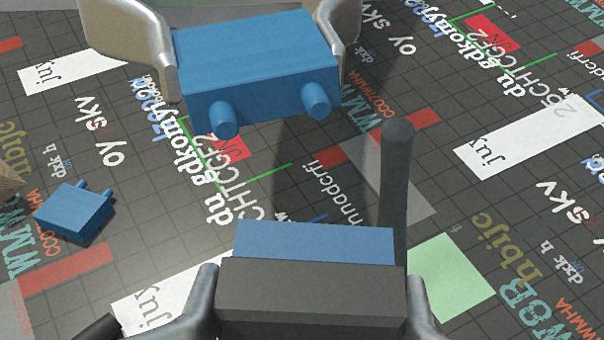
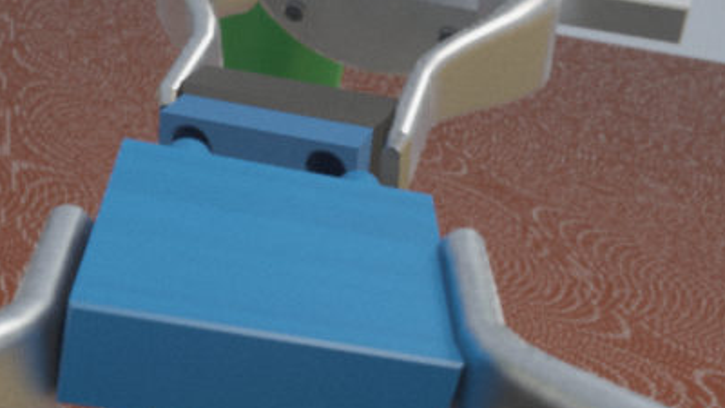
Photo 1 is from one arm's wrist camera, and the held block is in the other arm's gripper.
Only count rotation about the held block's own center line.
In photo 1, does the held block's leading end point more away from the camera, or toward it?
toward
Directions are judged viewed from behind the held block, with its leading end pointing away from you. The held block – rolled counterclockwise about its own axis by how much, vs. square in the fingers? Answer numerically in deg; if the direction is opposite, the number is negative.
-7.8
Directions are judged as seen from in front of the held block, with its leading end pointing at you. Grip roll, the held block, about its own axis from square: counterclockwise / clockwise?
counterclockwise
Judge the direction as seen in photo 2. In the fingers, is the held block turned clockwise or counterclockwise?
clockwise
